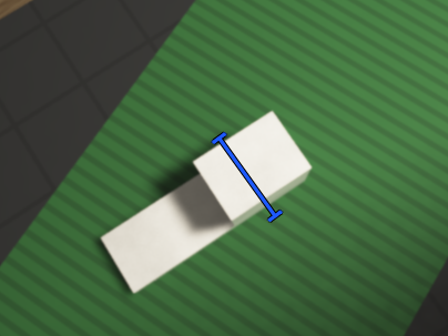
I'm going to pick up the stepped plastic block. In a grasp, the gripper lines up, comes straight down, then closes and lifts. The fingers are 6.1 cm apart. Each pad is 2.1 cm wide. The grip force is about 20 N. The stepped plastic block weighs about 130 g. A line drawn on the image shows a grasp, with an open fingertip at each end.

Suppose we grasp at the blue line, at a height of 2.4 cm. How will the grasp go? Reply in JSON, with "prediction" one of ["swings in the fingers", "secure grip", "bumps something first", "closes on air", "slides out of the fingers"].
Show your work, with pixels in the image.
Open fingertips: (219, 138) and (275, 215)
Way in: clear.
The fingers overlap it by 2.5 cm from their tips.
Width at the pads: 4.1 cm
Once gripped, the pads press on it head-on.
Weight: about 130 g
Center of mass: (234, 185), 0.9 cm horizontally from the middle of where it's gripped
The pads can hold that.
Answer: {"prediction": "secure grip"}
